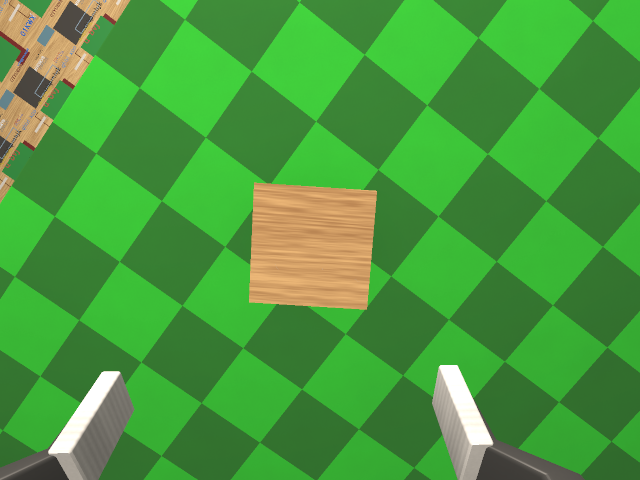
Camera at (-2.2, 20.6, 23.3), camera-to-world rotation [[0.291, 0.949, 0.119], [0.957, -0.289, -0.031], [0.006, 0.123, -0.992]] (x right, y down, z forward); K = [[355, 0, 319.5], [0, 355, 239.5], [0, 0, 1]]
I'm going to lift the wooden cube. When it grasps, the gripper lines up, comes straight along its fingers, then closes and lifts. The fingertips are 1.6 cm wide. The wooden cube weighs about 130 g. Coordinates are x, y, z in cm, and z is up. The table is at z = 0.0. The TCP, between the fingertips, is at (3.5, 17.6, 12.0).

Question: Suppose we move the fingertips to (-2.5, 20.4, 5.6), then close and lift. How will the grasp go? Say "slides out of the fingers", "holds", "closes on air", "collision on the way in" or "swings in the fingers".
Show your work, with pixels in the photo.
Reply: Open fingertips: (208, 194) and (417, 190)
Their height above the table: 5.6 cm
Way in: clear.
The fingers overlap it by 0.7 cm from their tips.
Width at the pads: 5.9 cm
Once gripped, the pads press on it head-on.
Weight: about 130 g
Center of mass: (312, 240)
The pads can hold that.
Answer: holds
